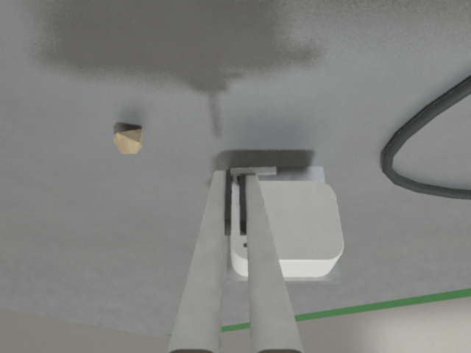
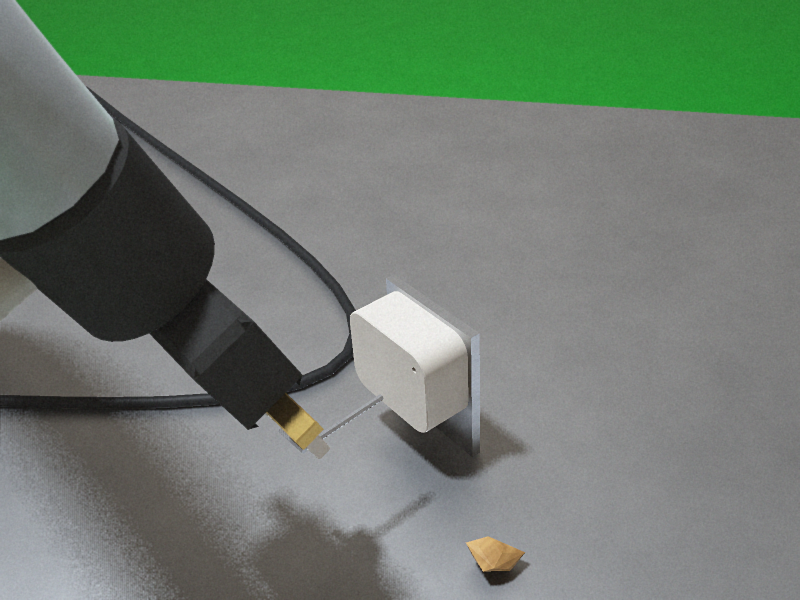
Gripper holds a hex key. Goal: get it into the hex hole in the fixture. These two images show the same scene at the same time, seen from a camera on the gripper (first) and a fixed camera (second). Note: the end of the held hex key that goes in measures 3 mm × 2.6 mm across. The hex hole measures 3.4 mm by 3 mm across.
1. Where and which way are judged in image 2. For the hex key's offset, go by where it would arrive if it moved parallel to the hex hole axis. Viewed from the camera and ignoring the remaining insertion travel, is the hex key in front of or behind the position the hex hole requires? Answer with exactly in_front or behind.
in_front

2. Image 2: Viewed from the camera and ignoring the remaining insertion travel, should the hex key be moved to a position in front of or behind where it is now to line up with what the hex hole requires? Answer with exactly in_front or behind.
behind

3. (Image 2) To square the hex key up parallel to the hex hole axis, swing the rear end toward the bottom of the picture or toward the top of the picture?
up

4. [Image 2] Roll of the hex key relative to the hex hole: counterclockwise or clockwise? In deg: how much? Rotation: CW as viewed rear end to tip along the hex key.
Unclear from this view: probably between 9° clockwise and 34° counterclockwise. I'd look again from closer, or from another side.

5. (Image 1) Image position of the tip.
(239,225)

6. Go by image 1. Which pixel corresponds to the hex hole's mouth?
(245,244)

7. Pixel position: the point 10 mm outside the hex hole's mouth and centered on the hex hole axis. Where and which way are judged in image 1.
(246,237)

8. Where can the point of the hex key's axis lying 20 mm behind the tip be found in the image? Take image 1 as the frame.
(237,204)

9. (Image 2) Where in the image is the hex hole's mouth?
(414,370)

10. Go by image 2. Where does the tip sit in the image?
(381,396)

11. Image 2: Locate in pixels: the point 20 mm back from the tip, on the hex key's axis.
(347,419)

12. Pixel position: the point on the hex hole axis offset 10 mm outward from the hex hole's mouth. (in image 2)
(397,379)

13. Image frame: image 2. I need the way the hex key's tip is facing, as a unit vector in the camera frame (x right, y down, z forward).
[0.75, -0.45, 0.49]

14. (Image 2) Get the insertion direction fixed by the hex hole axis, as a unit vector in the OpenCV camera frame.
[0.78, -0.40, 0.48]

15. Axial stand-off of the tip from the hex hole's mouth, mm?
21.7 mm

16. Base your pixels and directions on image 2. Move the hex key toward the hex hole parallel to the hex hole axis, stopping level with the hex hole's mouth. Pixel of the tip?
(418,375)

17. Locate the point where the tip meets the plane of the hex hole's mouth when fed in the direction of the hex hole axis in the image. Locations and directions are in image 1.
(239,242)

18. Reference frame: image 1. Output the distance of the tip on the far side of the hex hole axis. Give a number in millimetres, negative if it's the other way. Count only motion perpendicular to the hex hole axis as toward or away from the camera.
+0.9

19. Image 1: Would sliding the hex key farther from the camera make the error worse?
Yes
